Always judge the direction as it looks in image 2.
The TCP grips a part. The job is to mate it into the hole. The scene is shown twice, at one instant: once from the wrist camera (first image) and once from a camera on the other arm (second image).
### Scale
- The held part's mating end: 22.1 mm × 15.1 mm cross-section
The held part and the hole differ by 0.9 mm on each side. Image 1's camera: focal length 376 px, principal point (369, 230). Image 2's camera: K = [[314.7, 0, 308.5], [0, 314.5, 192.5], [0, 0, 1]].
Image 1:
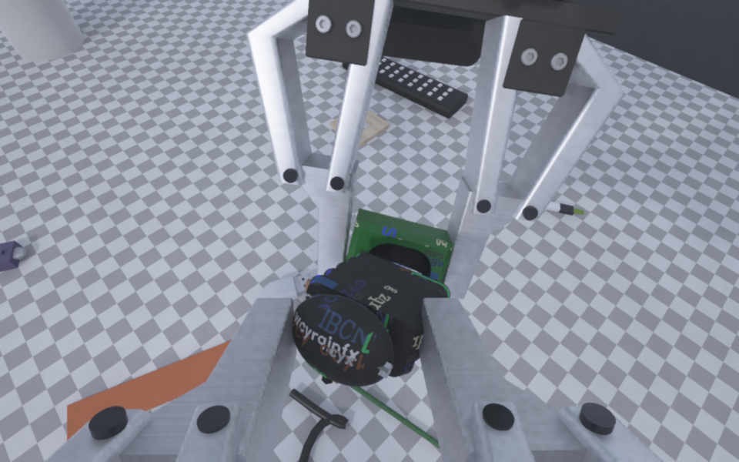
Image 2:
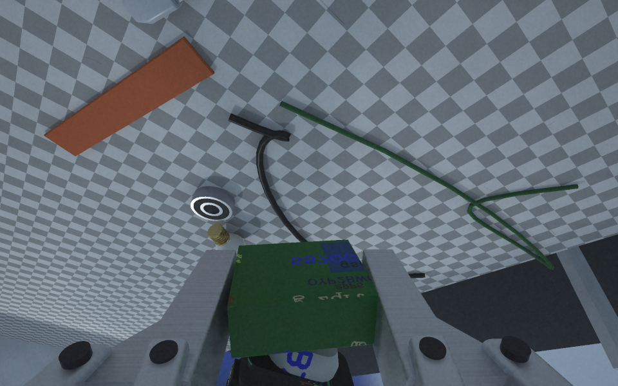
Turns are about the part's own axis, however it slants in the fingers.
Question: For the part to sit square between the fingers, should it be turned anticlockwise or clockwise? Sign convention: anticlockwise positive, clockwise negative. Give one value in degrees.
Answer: -14
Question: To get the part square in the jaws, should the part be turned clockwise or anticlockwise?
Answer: clockwise
